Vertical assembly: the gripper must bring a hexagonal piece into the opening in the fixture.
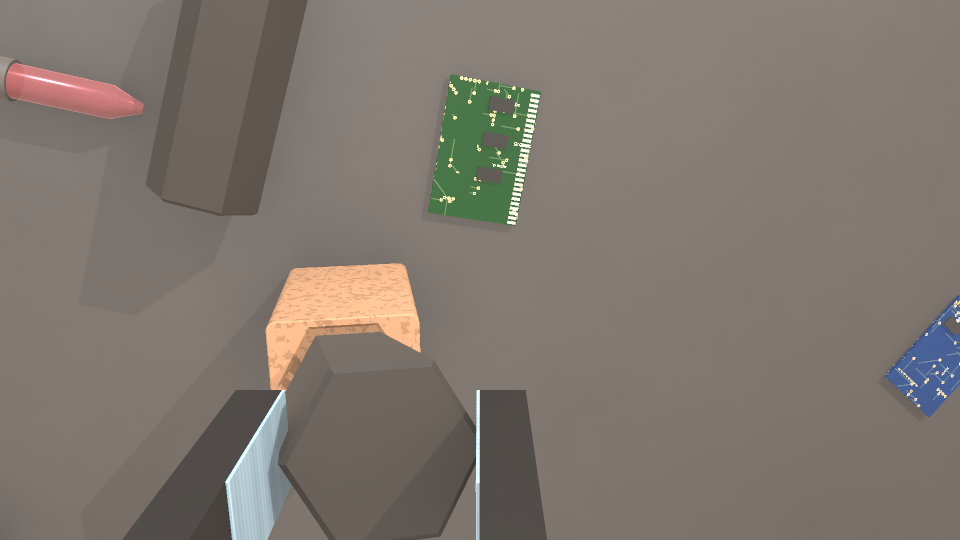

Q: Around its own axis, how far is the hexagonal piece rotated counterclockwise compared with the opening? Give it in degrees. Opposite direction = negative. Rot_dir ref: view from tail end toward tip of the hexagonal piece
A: -2
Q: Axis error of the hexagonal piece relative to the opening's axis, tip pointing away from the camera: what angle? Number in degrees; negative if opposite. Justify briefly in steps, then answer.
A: Tip at [350, 388]
50 mm back along its center line: [366, 418]
If it were straight, that would be at [346, 471]
The difference has a component of 49.9 px closer to the camera
At about 3.79 px/mm, that's 49.9 / 3.79 = 13.2 mm
Its tail end leans asin(13.2 / 50) = 15° that way, so its tip points farther from the camera
Answer: +15
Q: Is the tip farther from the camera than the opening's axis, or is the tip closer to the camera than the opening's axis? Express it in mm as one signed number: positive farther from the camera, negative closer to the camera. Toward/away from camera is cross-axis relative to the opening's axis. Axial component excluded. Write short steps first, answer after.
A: Tip at [350, 388], opening at [346, 380]
Gap along the axis ≈ 7.0 mm
Pushed straight in, it lands at [350, 379]
Its miss has a component of 0.4 px closer to the camera
Scale that way ≈ 2.92 px/mm
Offset = 0.4 / 2.92 = 0.1 mm
Answer: -0.1
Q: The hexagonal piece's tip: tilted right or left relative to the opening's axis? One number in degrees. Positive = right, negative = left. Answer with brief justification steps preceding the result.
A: Tip at [350, 388]
50 mm back along its center line: [366, 418]
If it were straight, that would be at [346, 471]
The difference has a component of 17.3 px right
At about 4.2 px/mm, that's 17.3 / 4.2 = 4.1 mm
Its tail end leans asin(4.1 / 50) = 5° that way, so its tip points left
Answer: -5
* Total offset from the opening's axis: 1.1 mm
